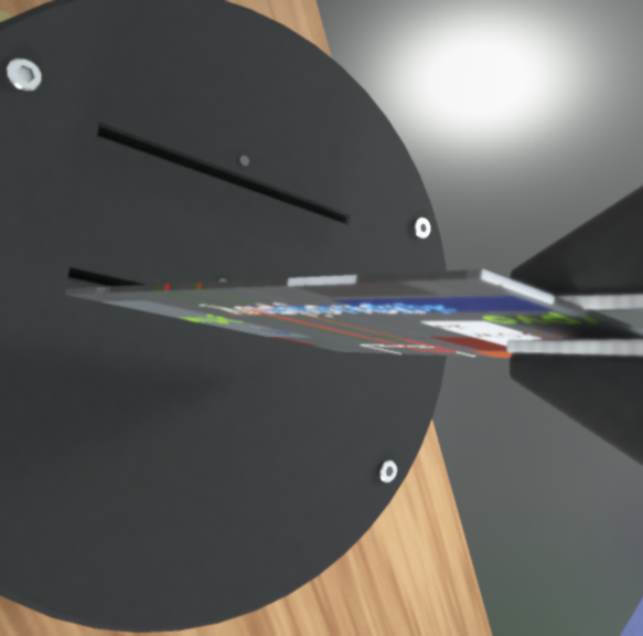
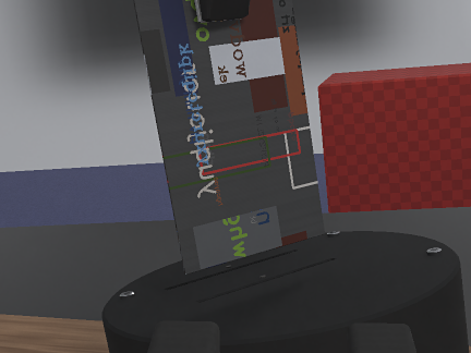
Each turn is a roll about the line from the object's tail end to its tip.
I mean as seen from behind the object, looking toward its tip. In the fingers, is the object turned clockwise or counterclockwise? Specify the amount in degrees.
10.8 degrees clockwise

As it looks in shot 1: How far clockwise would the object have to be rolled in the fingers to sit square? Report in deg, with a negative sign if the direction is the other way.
-10.8
